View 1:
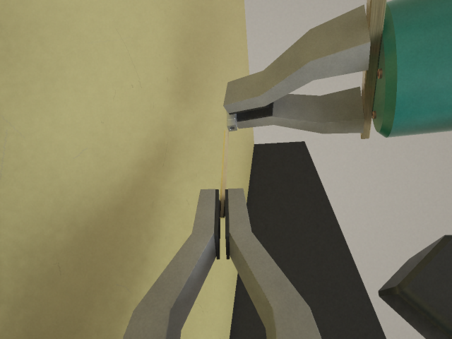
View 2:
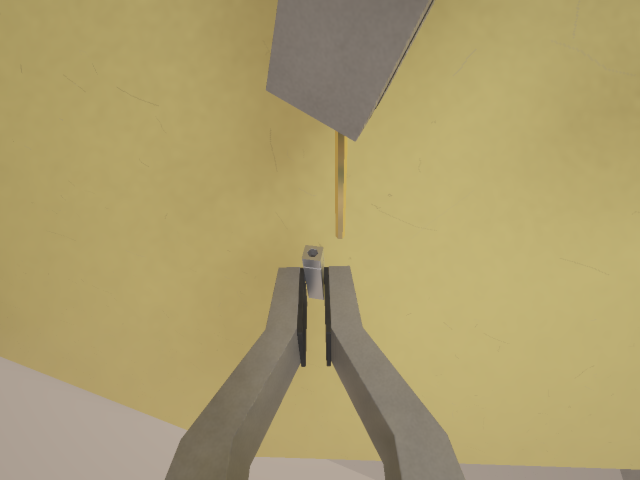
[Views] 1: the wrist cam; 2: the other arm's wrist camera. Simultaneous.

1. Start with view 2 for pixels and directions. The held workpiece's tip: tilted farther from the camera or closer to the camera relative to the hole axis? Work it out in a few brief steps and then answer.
Tip at (340, 236)
30 mm back along its center line: (341, 163)
If it were straight, that would be at (339, 168)
The difference has a component of 4.2 px farther from the camera
At about 2.25 px/mm, that's 4.2 / 2.25 = 1.9 mm
Its back end leans asin(1.9 / 30) = 4° that way, so its tip points closer to the camera
Answer: closer
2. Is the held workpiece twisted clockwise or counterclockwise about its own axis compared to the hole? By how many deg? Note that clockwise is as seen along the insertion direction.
Unclear from this view: probably between 4° clockwise and 29° counterclockwise. A closer look or another angle would help.
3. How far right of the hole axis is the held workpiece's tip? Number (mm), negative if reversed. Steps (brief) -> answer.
Tip at (340, 236), hole at (312, 252)
Gap along the axis ≈ 9.2 mm
Pushed straight in, it lands at (340, 251)
Its miss has a component of 27.6 px right
Scale that way ≈ 2.66 px/mm
Offset = 27.6 / 2.66 = 10.4 mm
Answer: +10.4
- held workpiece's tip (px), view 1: (226, 130)
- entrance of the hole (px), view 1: (232, 128)
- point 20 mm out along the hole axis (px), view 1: (233, 151)
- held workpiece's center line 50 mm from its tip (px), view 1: (222, 200)
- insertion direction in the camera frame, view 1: [-0.02, -0.89, 0.45]
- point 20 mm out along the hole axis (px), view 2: (308, 216)
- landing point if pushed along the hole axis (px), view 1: (226, 120)
